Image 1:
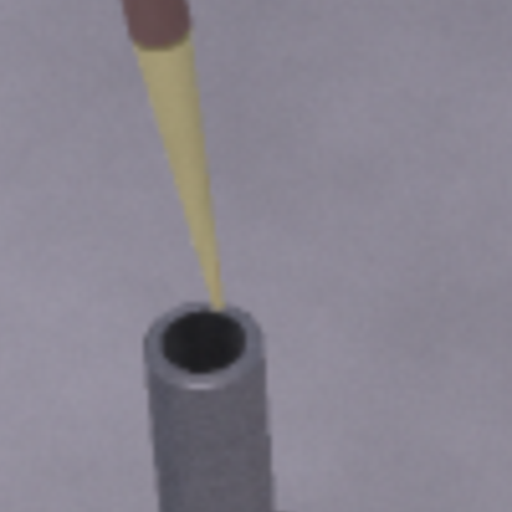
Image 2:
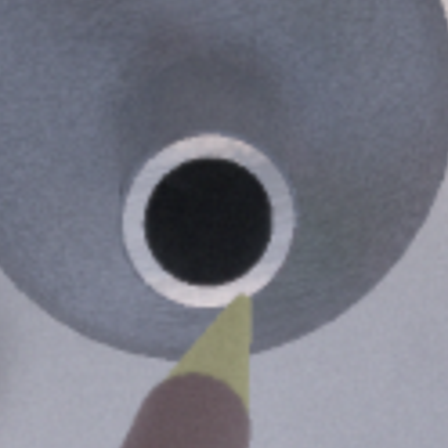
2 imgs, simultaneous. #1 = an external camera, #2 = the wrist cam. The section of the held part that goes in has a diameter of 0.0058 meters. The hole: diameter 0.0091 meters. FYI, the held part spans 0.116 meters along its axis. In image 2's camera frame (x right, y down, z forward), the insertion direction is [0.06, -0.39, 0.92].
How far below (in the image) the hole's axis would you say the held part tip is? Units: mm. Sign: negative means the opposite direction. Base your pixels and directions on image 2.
3.6
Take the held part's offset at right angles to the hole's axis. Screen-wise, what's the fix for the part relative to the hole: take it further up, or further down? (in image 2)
Take it further up on the screen.
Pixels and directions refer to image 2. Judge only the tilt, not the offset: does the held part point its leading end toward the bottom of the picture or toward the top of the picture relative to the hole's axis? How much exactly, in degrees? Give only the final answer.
2° down
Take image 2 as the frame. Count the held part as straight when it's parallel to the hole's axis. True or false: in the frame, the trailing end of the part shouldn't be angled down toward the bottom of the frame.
False
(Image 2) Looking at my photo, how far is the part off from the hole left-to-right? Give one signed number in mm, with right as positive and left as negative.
+2.2 mm
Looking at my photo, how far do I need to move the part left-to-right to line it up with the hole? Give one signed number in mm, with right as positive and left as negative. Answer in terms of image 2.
-2.2 mm
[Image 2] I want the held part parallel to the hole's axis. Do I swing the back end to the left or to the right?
Right
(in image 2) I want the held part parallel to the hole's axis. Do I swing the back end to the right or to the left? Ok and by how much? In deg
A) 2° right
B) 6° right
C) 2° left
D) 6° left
B
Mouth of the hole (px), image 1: (203, 341)
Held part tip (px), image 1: (218, 306)
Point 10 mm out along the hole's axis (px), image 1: (197, 275)
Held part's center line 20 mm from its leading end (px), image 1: (188, 164)
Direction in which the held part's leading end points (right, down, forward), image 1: [0.11, 0.73, 0.67]
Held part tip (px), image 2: (242, 301)
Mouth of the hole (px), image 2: (208, 222)
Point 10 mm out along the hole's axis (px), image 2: (210, 250)
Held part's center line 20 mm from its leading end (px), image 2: (219, 361)
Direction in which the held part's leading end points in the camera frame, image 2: [0.16, -0.36, 0.92]
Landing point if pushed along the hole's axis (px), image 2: (238, 274)
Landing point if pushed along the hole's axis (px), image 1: (223, 366)
